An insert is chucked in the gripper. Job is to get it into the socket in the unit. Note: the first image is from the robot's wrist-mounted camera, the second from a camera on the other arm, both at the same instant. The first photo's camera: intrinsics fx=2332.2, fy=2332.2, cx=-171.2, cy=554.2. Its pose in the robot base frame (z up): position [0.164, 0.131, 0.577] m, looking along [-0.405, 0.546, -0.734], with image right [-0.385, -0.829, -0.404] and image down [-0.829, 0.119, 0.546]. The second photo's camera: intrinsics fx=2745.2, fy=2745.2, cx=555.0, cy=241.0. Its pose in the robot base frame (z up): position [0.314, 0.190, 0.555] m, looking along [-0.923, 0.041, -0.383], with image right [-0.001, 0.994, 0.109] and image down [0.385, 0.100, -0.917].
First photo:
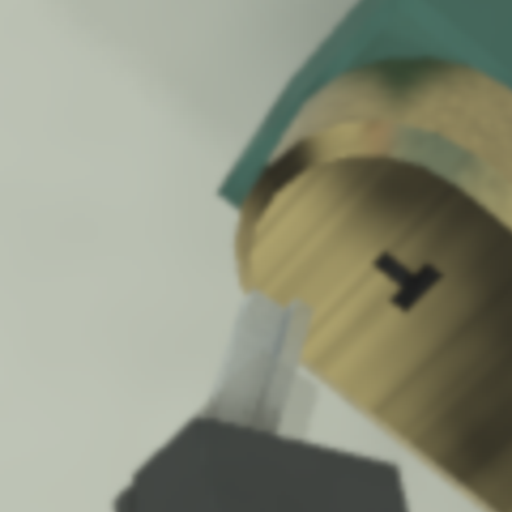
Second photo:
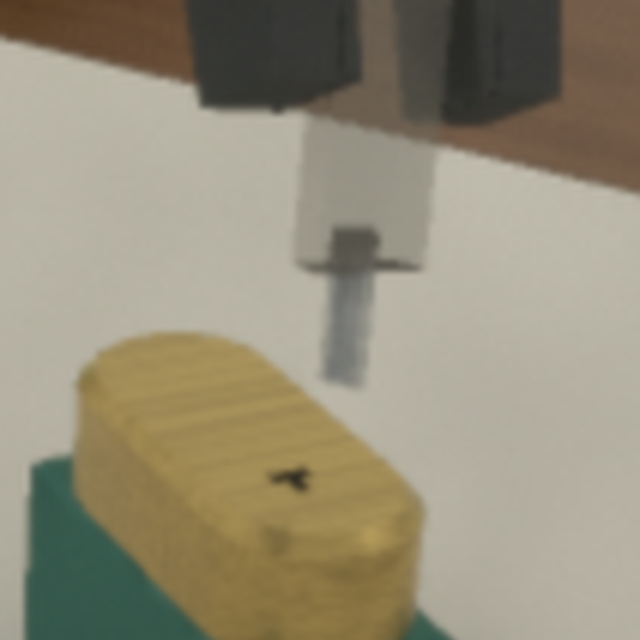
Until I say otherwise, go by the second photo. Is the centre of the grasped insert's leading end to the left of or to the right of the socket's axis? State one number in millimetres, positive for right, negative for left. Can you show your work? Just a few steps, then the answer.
Tip at (347, 384), socket at (295, 481)
Gap along the axis ≈ 12.0 mm
Pushed straight in, it lands at (336, 512)
Its miss has a component of 42.7 px right
Scale that way ≈ 11.79 px/mm
Offset = 42.7 / 11.79 = 3.6 mm
=> 3.6

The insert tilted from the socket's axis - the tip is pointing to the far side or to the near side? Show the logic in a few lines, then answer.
If it were straight, the insert would be seen about 64° from end-on
It's seen about 76° from end-on
Its tail end leans 76 - 64 = 12° to the far side, so its tip points to the near side
=> near side

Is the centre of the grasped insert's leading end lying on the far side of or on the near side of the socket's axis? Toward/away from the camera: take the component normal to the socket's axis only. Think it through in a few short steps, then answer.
The second photo: tip at (347, 384), socket at (295, 481)
The first photo: tip at (272, 308), socket at (401, 276)
Let g be the gap along the axis, d the offset away from the second photo's camera, and s the offset to the right in the second photo
s ≈ 3.6 mm
In the second photo it looks 8.3 mm out along the axis: 0.88 g + 0.47 d = 8.3
In the first photo it looks -6.0 mm across the axis (right is positive): 0.67 d - 0.75 s = -6.0
Solving: g = 12.1 mm, d = -4.9 mm
=> near side
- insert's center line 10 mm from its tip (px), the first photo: (237, 418)
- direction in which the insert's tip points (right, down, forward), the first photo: [0.32, -0.70, 0.64]
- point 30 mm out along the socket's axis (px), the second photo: (322, 156)
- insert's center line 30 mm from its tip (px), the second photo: (381, 24)
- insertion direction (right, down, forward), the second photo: [-0.11, 0.92, 0.38]
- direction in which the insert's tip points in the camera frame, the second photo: [-0.11, 0.98, 0.19]
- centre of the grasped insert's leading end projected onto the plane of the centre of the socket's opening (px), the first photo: (322, 220)
